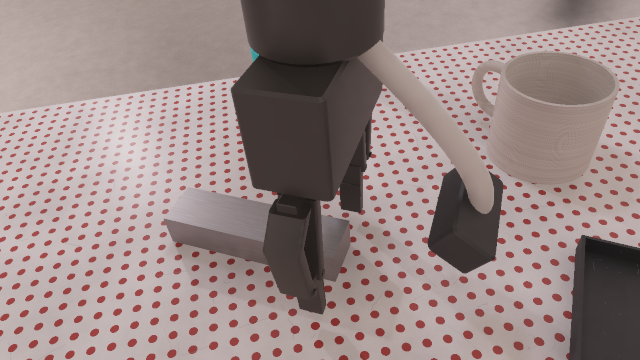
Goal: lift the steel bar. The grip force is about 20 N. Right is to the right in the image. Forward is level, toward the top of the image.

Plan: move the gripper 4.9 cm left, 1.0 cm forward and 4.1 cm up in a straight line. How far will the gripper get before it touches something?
All the way
